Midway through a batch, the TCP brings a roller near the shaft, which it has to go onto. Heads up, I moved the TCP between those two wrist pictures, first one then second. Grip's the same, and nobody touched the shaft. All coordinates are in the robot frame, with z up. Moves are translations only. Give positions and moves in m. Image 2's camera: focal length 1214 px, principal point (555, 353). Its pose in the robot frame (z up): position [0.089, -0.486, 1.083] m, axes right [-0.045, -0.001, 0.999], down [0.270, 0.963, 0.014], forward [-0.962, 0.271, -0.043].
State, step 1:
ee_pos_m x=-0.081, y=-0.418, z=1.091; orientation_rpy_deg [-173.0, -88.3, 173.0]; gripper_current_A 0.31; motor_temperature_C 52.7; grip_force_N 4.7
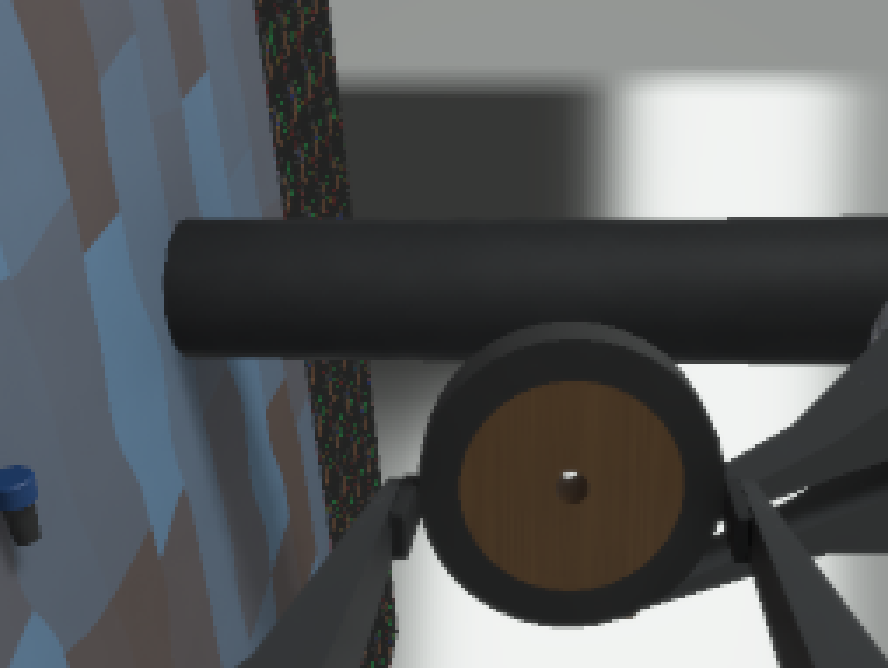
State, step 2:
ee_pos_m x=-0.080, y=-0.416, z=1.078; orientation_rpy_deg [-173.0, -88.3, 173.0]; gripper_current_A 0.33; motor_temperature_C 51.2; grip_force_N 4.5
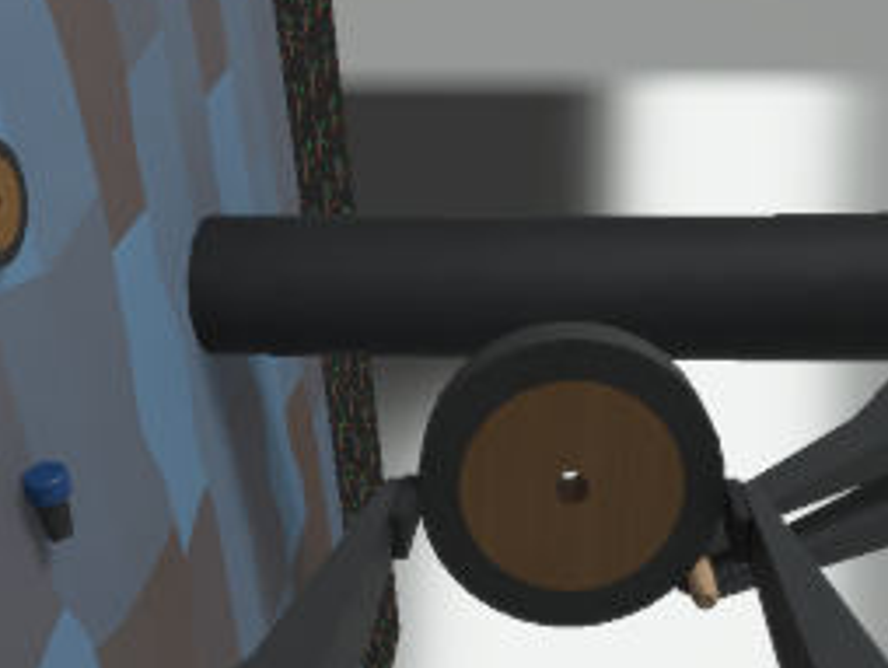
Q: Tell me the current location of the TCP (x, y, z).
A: x=-0.080, y=-0.416, z=1.078

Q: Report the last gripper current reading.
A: 0.33 A

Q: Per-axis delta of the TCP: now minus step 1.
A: x=0.001, y=0.002, z=-0.013
